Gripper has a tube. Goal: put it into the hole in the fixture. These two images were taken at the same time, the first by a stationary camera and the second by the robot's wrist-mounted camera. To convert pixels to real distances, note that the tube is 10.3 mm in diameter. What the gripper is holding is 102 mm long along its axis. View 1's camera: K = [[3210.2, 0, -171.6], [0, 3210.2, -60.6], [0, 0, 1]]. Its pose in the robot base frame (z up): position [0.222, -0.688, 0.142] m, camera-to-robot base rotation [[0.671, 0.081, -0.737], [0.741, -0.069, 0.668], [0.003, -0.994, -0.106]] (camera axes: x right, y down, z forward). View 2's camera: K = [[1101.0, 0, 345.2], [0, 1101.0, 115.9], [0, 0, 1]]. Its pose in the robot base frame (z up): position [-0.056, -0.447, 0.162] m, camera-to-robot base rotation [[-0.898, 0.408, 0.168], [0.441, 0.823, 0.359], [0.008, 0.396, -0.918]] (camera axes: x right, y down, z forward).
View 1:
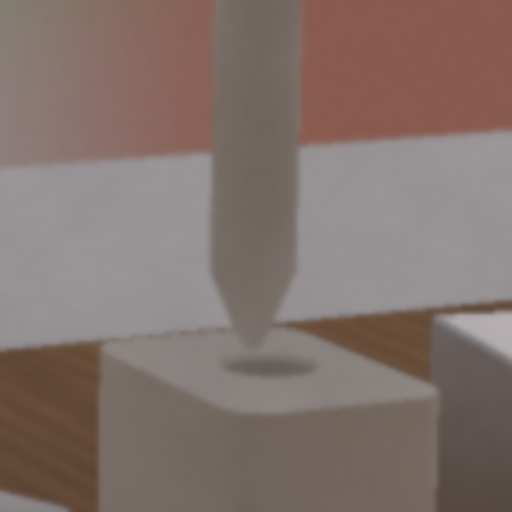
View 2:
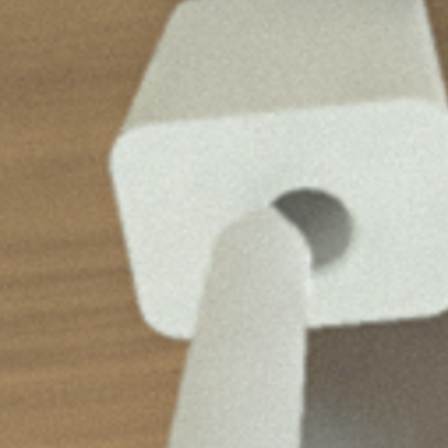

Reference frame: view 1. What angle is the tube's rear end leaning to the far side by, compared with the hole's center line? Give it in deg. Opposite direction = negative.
-0.4
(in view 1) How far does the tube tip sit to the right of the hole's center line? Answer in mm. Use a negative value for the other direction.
-2.0
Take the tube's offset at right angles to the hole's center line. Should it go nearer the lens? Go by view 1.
No
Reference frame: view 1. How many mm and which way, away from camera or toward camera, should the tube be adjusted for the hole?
5.6 mm away from the camera.
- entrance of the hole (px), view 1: (267, 364)
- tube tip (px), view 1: (251, 346)
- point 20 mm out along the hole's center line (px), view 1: (270, 201)
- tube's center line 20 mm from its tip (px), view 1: (254, 181)
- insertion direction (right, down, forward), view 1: [0.00, 0.99, 0.11]
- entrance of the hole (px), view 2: (306, 232)
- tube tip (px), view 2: (266, 215)
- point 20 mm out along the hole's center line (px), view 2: (301, 331)
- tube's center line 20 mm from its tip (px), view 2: (252, 316)
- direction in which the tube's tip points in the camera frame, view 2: [0.00, -0.40, 0.92]
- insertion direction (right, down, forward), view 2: [-0.01, -0.40, 0.92]
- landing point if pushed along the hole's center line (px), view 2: (268, 201)
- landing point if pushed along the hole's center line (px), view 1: (250, 374)
